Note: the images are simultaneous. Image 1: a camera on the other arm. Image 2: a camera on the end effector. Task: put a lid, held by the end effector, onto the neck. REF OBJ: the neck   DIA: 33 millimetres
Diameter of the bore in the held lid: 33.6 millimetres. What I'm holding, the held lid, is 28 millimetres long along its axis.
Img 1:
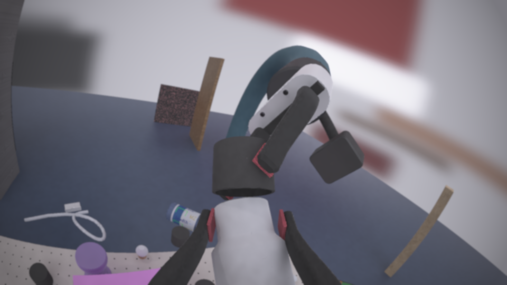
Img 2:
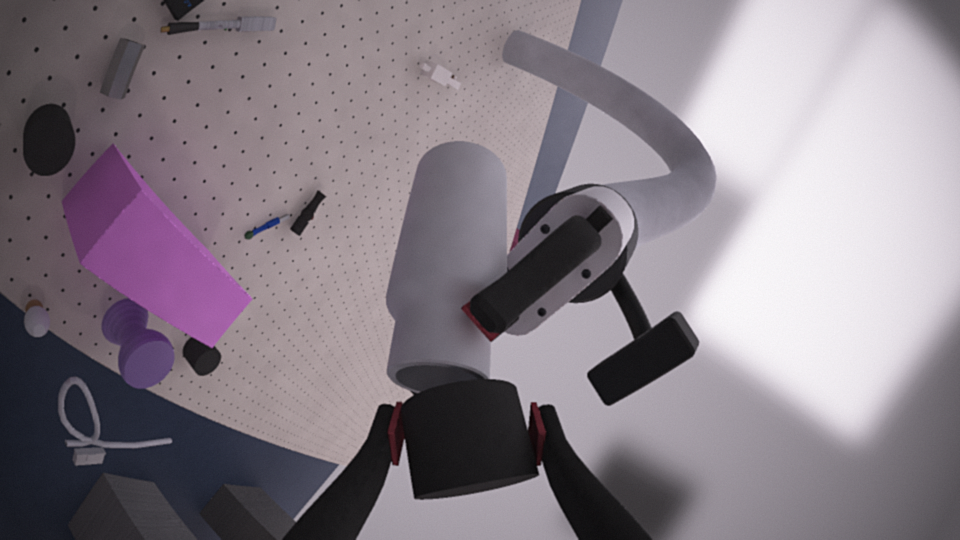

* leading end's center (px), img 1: (243, 193)
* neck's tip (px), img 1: (240, 206)
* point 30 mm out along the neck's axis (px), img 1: (234, 163)
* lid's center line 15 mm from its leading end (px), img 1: (243, 168)
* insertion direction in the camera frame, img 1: [0.18, 0.81, -0.55]
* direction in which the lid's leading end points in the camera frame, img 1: [0.03, 0.92, -0.39]
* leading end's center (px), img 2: (459, 401)
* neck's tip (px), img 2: (437, 381)
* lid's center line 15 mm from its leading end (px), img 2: (468, 447)
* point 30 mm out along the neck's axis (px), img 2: (428, 475)
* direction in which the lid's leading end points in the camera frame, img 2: [-0.20, -0.78, 0.59]
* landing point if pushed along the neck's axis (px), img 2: (460, 385)
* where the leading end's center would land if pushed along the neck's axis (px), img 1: (245, 202)
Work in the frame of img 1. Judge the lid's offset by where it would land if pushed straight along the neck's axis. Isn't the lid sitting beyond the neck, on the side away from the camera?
No
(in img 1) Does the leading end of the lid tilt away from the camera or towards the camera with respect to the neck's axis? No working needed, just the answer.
away
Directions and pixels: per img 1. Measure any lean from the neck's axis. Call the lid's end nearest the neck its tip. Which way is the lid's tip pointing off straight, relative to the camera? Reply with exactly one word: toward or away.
away
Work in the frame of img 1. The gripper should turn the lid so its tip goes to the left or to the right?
So the tip goes to the right.
